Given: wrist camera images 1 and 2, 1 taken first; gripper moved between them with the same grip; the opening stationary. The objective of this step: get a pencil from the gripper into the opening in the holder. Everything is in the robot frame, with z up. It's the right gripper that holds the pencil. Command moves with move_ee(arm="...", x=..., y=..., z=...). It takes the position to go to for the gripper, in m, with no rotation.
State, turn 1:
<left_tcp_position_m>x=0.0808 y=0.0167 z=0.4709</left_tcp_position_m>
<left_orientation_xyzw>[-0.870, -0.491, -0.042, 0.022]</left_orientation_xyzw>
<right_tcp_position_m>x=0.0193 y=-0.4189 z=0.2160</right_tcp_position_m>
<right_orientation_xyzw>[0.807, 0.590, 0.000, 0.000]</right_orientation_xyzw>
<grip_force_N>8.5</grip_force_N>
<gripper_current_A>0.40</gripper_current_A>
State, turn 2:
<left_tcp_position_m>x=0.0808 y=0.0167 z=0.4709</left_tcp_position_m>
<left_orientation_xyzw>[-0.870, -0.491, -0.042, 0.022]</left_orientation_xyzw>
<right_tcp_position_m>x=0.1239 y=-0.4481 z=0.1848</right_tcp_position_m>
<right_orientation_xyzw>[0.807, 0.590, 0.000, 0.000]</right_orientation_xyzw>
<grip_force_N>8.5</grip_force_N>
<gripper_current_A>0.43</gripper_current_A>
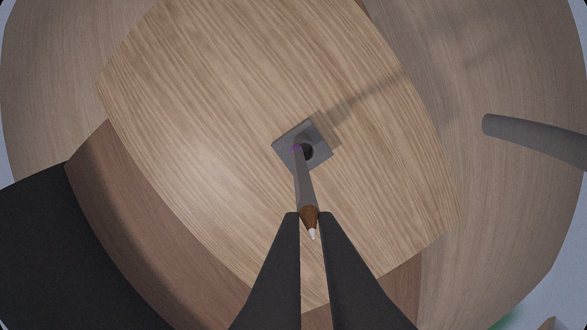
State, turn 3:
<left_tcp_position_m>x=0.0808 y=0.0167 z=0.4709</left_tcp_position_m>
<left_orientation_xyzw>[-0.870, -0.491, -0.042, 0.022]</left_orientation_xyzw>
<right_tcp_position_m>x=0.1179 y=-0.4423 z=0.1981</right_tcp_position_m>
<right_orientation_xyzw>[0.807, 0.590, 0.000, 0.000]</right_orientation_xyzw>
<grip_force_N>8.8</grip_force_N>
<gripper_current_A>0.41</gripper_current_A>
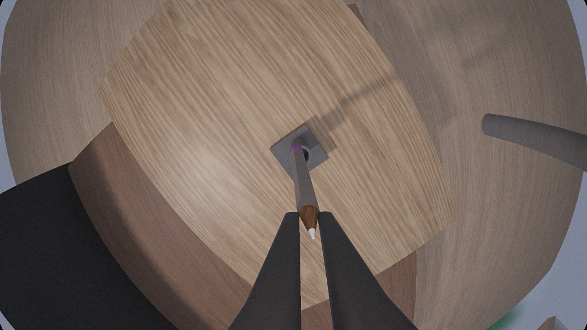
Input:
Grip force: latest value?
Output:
8.8 N

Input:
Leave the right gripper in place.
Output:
move_ee(arm="right", x=0.1179, y=-0.4423, z=0.1981)
